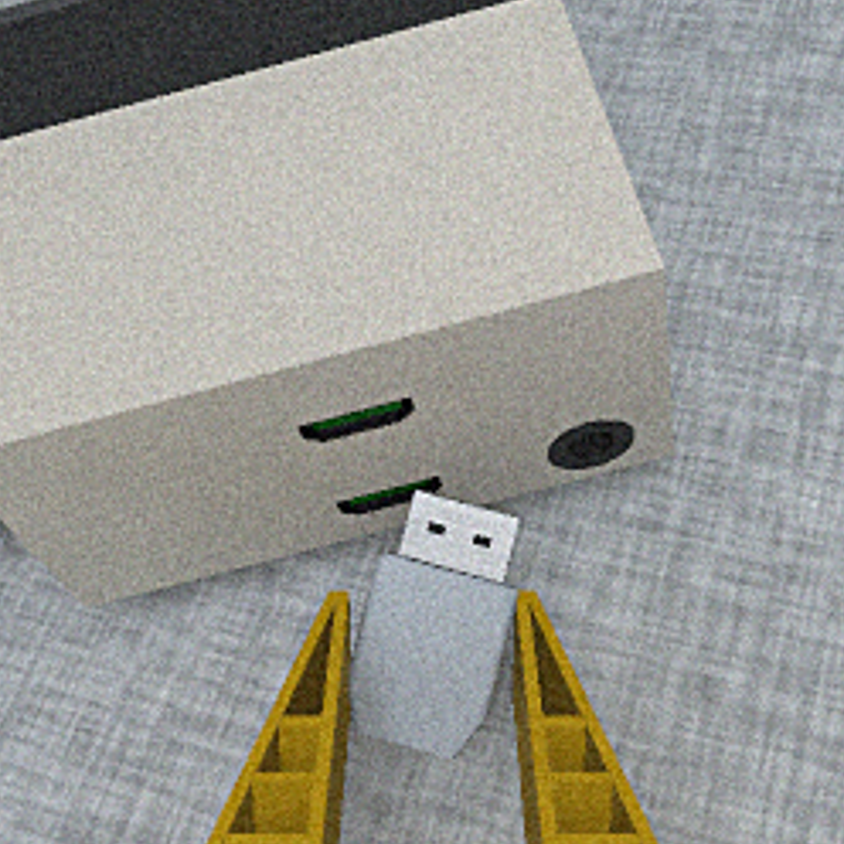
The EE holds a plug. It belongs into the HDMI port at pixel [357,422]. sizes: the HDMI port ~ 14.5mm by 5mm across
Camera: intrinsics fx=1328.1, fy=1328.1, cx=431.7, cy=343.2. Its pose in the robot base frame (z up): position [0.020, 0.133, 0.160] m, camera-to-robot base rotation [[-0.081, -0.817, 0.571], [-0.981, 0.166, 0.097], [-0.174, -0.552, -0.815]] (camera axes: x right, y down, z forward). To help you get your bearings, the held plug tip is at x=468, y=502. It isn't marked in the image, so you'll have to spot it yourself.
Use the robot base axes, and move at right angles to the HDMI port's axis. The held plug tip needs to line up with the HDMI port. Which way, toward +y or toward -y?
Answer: +y
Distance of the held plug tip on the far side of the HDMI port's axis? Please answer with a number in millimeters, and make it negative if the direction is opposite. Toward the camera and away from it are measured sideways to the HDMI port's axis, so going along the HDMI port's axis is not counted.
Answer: 16.6
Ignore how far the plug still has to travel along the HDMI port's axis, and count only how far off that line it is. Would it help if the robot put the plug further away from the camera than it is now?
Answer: No
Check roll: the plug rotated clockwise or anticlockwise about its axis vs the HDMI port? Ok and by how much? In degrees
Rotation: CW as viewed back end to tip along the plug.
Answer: Clockwise, 7.2 degrees
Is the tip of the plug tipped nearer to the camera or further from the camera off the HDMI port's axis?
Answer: Nearer
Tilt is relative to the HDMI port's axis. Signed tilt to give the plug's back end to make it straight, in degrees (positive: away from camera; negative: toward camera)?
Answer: -30.2°
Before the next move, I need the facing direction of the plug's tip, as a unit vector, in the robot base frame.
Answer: [0.82, -0.40, 0.41]
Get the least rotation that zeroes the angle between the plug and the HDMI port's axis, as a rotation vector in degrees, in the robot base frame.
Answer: [-3, 25, 31]
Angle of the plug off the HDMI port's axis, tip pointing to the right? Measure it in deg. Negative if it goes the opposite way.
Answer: 27.3
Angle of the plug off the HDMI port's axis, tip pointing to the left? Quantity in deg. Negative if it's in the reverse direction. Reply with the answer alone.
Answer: -27.3
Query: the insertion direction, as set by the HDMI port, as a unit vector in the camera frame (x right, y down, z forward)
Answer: [-0.19, -0.79, 0.58]
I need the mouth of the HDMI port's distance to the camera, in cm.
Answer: 16.5 cm
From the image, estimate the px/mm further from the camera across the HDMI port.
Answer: 4.4
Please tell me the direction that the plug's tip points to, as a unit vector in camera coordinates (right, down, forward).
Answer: [0.26, -0.96, 0.09]
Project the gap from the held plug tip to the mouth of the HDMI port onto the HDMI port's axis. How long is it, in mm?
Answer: 5.4 mm
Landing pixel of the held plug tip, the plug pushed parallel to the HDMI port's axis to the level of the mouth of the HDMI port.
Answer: x=460, y=468
